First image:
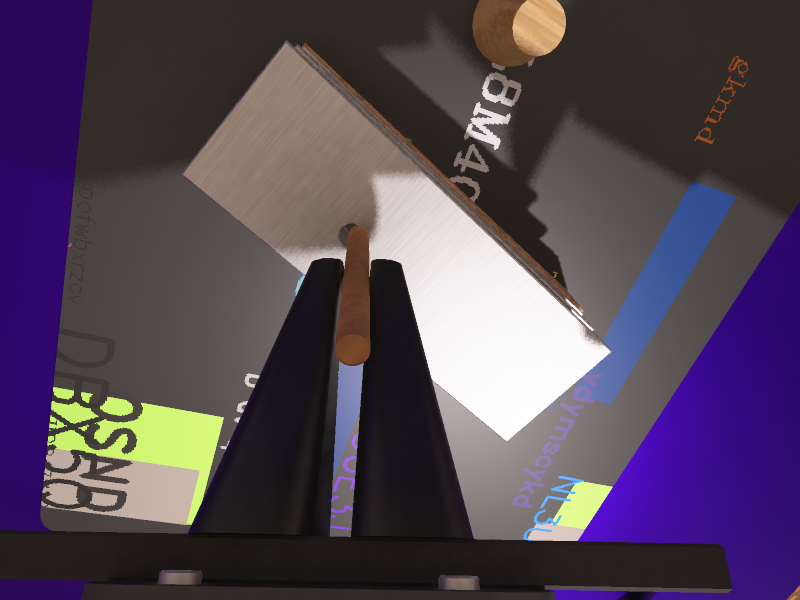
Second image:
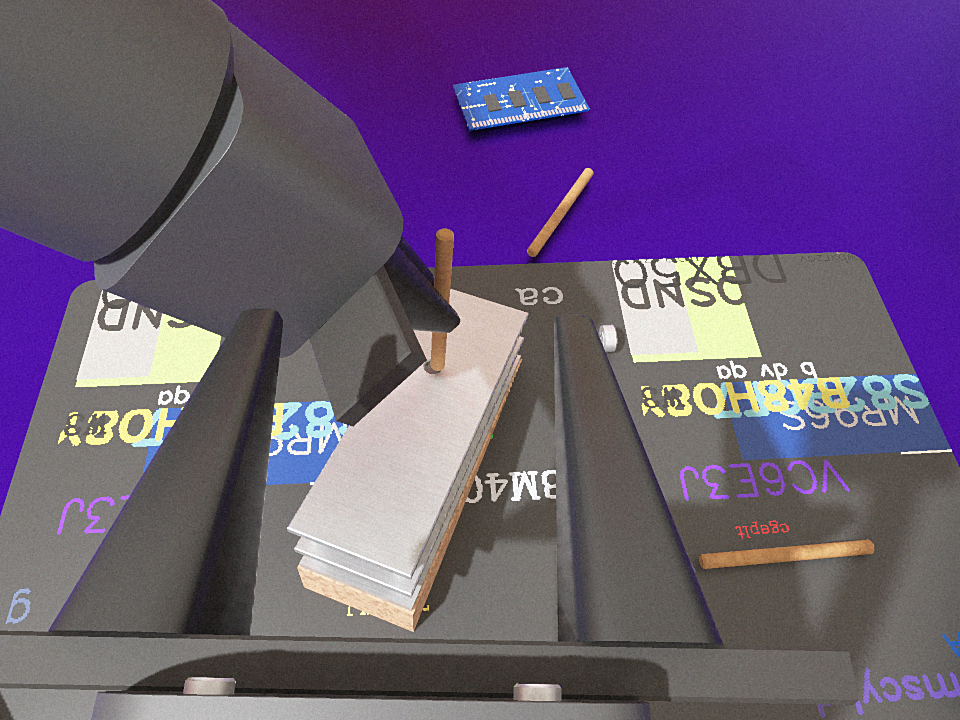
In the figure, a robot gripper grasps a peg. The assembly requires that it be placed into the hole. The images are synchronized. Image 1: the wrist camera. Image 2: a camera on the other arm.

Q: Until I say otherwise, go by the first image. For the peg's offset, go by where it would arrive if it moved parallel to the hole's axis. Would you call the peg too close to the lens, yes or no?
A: Yes
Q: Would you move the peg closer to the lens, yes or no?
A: No
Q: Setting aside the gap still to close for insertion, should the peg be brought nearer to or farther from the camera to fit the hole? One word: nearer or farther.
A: farther
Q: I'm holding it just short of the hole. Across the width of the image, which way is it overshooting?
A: To the right.
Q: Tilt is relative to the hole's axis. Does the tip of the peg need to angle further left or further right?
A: Further right
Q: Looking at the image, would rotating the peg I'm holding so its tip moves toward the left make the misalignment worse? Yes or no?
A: Yes
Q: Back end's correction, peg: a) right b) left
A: b
